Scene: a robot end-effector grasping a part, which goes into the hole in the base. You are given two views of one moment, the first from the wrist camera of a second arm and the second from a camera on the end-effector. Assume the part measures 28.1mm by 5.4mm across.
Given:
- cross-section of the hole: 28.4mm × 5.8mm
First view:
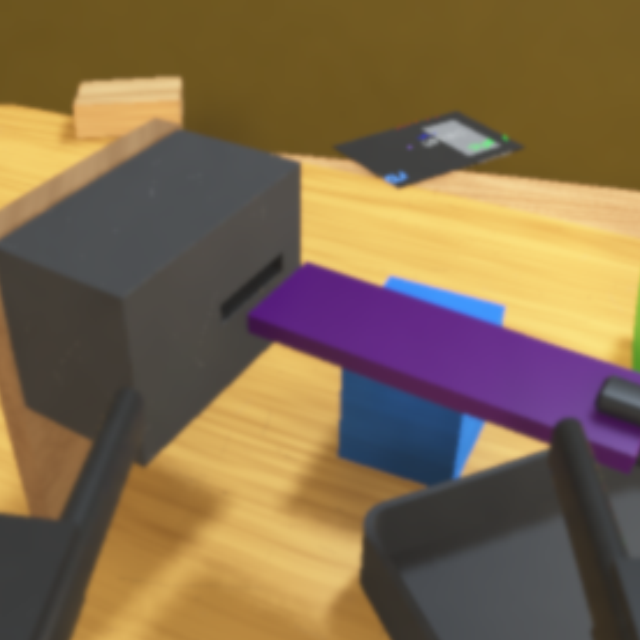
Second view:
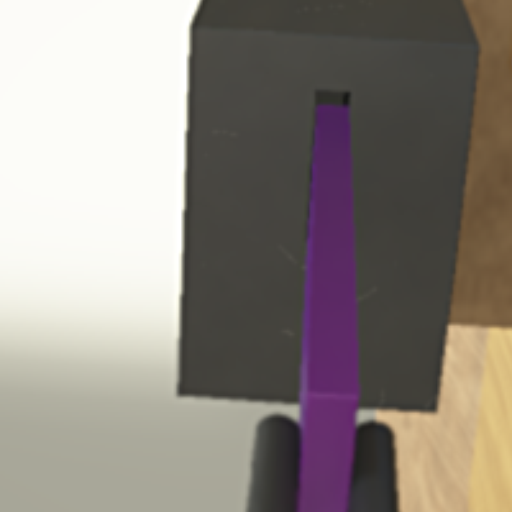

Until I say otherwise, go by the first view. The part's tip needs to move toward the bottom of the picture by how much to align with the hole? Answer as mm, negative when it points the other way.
+0.1
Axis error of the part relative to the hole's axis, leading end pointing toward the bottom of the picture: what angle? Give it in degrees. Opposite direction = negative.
0
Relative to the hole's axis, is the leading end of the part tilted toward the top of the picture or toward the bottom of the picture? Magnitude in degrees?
0 degrees
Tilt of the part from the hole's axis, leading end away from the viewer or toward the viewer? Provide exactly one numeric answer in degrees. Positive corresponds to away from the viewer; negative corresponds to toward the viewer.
0
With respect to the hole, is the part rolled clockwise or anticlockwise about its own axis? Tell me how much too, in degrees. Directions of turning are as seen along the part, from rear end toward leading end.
0 degrees
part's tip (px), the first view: (277, 295)
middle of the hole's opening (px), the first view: (253, 287)
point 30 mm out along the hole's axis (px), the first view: (355, 323)
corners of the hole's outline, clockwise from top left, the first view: (221, 305), (282, 252), (282, 270), (222, 324)
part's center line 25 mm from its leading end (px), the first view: (364, 326)
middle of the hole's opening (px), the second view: (328, 168)
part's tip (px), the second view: (327, 183)
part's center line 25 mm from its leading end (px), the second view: (326, 241)
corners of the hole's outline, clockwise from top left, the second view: (316, 90), (350, 93), (338, 243), (306, 241)
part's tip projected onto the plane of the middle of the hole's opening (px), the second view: (327, 168)
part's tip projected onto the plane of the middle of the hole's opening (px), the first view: (253, 286)
